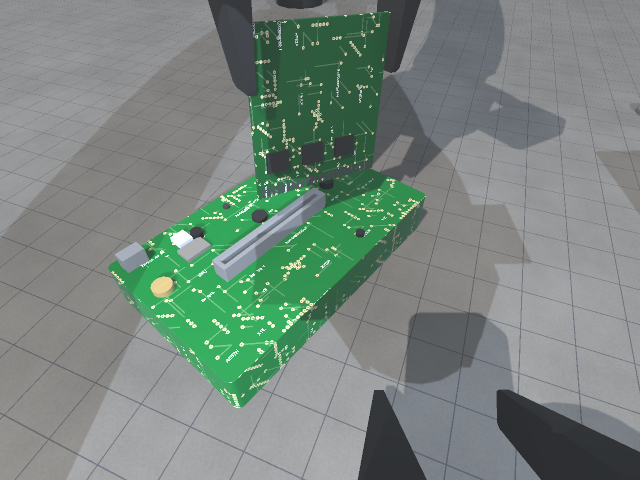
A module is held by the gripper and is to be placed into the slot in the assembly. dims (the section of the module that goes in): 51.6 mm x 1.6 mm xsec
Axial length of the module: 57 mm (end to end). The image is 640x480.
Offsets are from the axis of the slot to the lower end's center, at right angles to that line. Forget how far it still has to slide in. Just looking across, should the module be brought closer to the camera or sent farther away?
closer

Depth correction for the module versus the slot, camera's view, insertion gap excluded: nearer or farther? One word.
nearer

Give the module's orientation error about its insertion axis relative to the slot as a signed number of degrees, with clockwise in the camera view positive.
19°

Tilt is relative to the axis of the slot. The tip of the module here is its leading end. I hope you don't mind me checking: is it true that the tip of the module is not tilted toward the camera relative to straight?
No

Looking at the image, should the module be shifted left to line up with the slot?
Yes

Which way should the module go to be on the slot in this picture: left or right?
left
